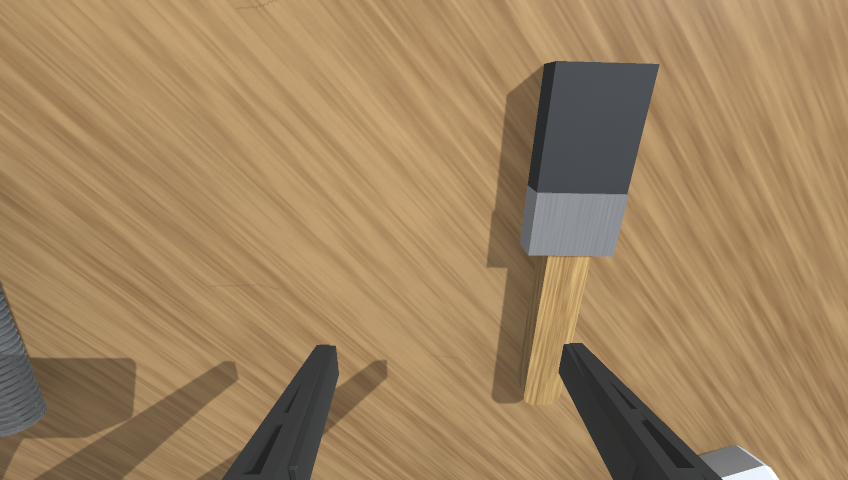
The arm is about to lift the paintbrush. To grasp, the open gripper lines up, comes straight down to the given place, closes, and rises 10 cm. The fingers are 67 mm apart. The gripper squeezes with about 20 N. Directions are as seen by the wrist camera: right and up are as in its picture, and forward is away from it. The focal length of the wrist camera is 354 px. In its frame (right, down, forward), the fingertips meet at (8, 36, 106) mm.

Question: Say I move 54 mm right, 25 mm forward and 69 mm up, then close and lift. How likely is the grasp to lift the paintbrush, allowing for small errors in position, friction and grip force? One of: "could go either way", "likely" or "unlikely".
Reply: could go either way

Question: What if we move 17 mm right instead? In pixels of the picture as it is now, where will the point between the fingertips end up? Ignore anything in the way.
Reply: (505, 358)

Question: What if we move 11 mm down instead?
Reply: (449, 395)

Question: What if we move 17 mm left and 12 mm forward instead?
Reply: (397, 346)

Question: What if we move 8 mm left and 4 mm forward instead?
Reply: (423, 353)

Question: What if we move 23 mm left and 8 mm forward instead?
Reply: (377, 350)

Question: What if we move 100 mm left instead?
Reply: (116, 358)
